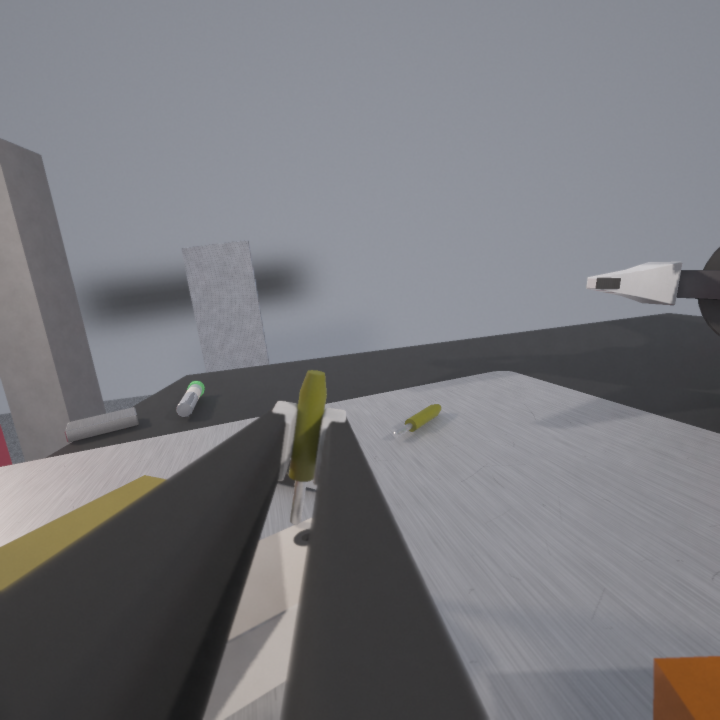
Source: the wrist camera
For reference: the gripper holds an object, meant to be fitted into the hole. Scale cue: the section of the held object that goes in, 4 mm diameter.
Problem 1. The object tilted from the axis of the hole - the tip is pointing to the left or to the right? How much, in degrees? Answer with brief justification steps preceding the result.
Tip at (295, 522)
50 mm back along its center line: (314, 387)
If it were straight, that would be at (271, 386)
The difference has a component of 41.5 px to the right
At about 3.05 px/mm, that's 41.5 / 3.05 = 13.6 mm
Its tail end leans asin(13.6 / 50) = 16° that way, so its tip points to the left
So: Left, 16 degrees

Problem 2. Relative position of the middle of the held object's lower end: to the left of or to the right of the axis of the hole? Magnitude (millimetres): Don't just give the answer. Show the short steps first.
Tip at (295, 522), hole at (307, 537)
Gap along the axis ≈ 0.5 mm
Pushed straight in, it lands at (295, 523)
Its miss has a component of 10.1 px to the left
Scale that way ≈ 2.98 px/mm
Offset = 10.1 / 2.98 = 3.4 mm
So: Left, 3.4 mm

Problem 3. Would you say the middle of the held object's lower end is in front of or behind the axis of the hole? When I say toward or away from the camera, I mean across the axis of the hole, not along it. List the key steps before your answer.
Tip at (295, 522), hole at (307, 537)
Gap along the axis ≈ 0.5 mm
Pushed straight in, it lands at (295, 523)
Its miss has a component of 16.0 px away from the viewer
Scale that way ≈ 1.61 px/mm
Offset = 16.0 / 1.61 = 9.9 mm
So: Behind

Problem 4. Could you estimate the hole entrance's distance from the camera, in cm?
15.3 cm

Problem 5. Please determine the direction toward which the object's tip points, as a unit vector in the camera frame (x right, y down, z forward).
[-0.16, 0.97, 0.18]
